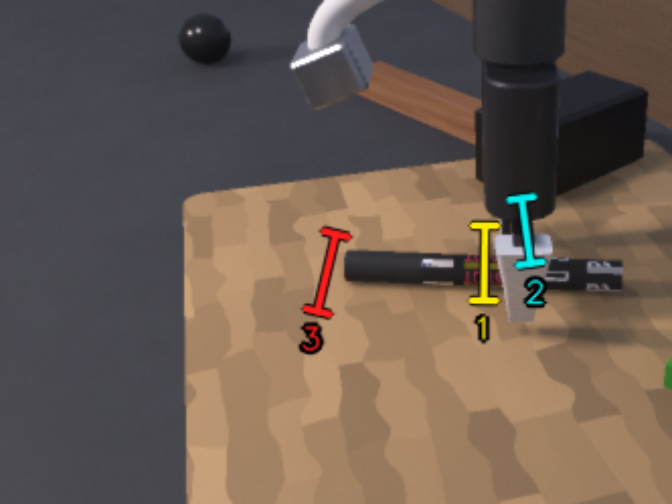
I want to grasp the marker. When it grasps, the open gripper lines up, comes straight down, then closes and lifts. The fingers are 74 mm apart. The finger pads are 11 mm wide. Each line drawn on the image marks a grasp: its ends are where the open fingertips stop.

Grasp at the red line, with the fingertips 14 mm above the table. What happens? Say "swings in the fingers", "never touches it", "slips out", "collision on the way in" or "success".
never touches it
